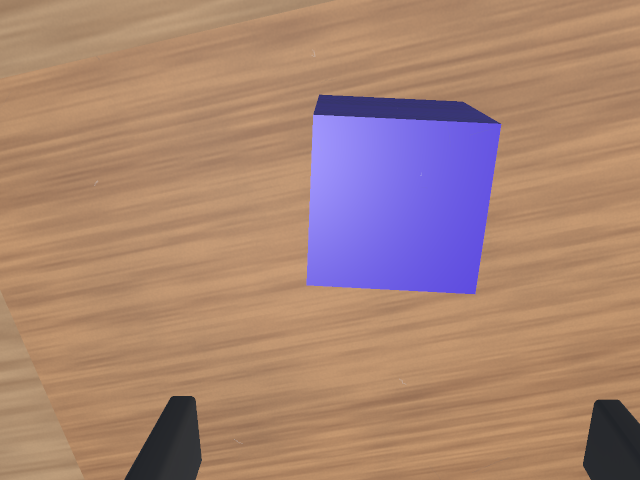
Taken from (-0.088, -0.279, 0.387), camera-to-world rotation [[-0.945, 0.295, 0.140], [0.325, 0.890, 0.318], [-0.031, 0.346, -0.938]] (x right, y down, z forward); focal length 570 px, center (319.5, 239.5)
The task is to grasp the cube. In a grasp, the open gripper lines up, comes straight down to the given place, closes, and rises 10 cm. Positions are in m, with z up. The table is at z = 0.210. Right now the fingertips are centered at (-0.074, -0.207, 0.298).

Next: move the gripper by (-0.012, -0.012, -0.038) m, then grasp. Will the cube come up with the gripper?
No

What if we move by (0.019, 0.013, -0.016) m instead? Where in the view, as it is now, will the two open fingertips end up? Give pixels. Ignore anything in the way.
(161, 449) and (485, 453)
